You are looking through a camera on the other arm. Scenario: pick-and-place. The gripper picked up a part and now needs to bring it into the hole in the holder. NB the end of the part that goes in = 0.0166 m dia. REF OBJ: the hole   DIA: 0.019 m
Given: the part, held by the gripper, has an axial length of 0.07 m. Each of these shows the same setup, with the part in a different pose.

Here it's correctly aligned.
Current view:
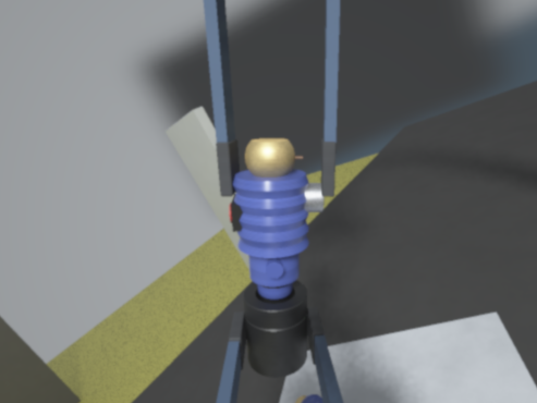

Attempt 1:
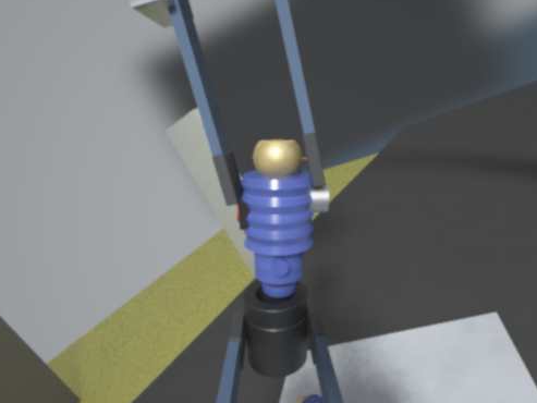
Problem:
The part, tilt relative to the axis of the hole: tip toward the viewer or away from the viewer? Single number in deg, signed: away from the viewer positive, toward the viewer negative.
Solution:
-1.7
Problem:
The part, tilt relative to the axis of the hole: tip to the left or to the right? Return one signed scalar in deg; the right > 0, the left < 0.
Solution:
-1.1
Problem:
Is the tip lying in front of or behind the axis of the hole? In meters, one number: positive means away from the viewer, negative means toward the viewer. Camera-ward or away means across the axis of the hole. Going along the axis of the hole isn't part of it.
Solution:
0.002
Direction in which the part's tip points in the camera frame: [0.00, 0.95, 0.30]

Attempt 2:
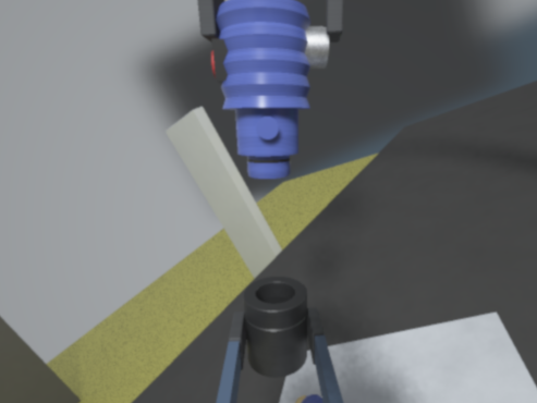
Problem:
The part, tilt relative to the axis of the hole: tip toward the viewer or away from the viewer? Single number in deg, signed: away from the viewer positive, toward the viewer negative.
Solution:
-1.6
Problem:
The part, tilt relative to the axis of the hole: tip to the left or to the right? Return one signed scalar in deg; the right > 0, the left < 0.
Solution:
-0.3
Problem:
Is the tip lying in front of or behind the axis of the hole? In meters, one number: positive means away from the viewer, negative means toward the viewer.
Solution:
-0.008
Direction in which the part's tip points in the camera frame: [0.01, 0.95, 0.30]

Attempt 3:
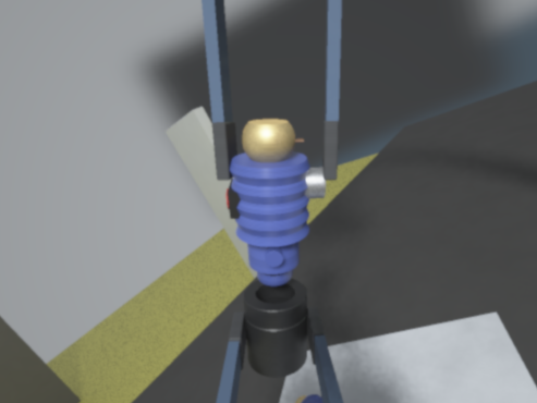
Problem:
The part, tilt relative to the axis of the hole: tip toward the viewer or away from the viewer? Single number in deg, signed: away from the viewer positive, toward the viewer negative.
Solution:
5.6
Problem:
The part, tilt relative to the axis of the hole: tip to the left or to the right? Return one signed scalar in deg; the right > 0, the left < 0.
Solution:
0.2
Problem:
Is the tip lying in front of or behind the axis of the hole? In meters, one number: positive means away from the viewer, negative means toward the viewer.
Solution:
0.000
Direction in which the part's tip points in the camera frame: [0.01, 0.91, 0.42]

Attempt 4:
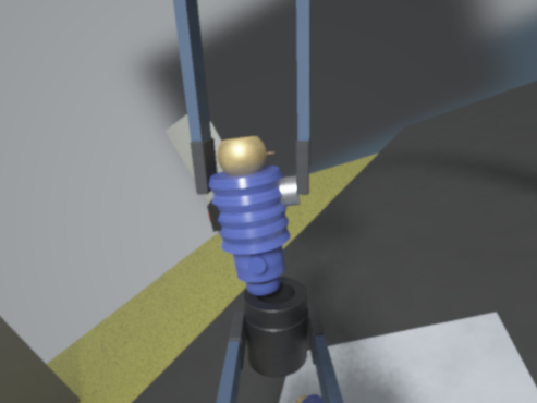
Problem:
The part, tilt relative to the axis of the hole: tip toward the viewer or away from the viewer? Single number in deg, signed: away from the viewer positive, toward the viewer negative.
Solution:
-1.1
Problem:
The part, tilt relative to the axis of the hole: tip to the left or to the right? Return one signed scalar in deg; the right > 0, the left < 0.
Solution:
5.6
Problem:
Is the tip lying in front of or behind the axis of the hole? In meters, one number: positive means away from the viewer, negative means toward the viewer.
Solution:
0.003
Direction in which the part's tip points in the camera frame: [0.11, 0.94, 0.32]
